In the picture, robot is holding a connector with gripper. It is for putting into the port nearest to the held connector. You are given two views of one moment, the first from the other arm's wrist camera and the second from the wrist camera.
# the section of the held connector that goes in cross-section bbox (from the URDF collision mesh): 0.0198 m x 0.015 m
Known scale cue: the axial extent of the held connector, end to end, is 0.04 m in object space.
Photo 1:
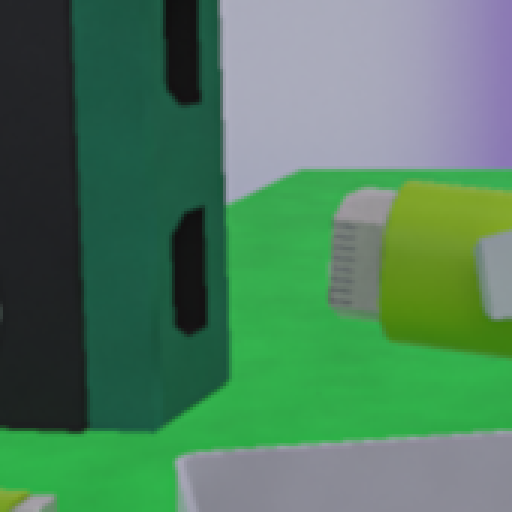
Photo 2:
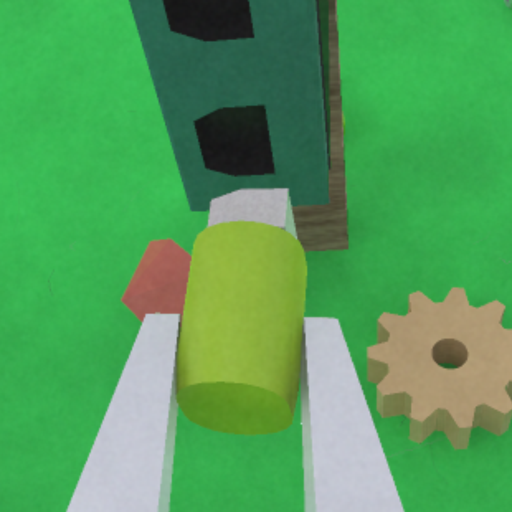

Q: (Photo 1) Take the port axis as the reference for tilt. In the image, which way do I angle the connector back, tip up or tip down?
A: Tip down

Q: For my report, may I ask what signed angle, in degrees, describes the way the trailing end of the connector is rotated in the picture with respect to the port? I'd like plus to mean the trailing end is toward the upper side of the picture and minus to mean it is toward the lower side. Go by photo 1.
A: -5°

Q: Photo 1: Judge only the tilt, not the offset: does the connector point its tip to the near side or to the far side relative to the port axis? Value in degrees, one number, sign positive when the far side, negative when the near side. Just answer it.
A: 3

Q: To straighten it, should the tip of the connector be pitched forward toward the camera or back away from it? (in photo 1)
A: The tip should be pitched forward toward the camera.

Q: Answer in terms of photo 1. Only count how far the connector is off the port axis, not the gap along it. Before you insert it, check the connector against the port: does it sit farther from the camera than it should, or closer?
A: Farther
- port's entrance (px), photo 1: (189, 273)
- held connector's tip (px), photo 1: (345, 254)
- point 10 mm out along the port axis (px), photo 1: (249, 275)
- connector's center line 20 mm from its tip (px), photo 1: (467, 269)
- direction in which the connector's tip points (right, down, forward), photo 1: [-0.96, -0.11, 0.26]
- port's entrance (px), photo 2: (234, 143)
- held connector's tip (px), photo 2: (255, 219)
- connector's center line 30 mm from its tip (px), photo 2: (240, 358)
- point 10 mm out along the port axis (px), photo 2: (232, 177)
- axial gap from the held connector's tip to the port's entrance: 24 mm
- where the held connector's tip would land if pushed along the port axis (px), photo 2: (260, 132)
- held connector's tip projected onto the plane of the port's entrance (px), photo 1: (202, 251)
